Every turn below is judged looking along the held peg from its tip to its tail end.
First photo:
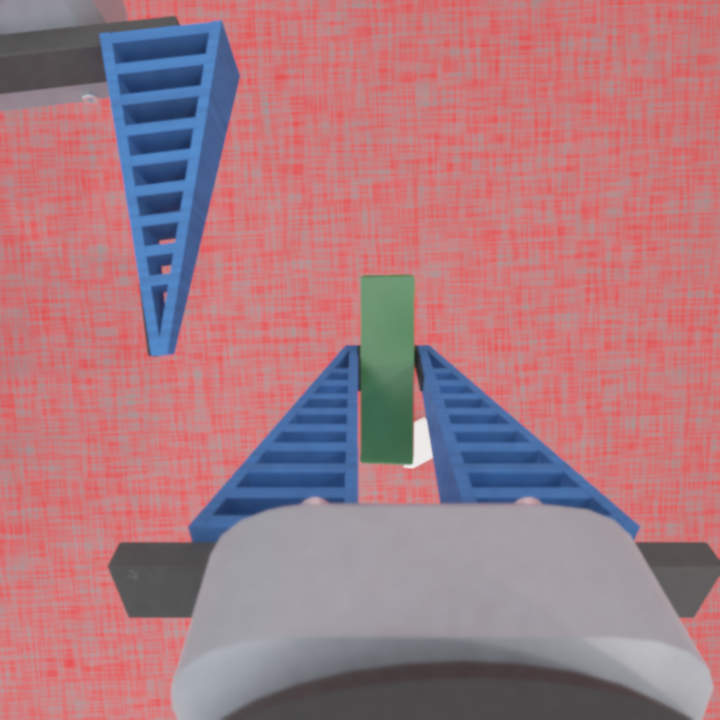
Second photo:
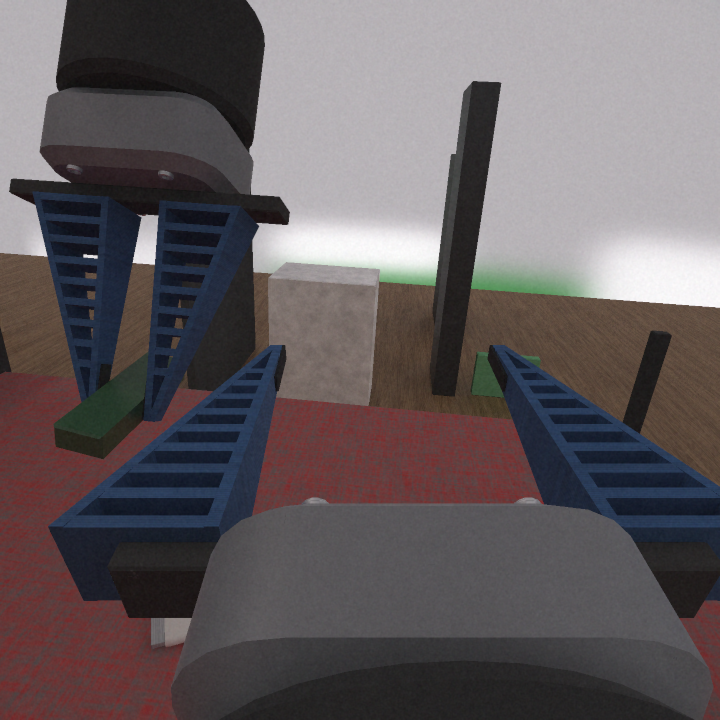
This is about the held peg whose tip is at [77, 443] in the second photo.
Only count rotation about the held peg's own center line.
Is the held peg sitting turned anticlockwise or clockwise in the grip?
Clockwise

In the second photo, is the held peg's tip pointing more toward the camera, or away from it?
Toward
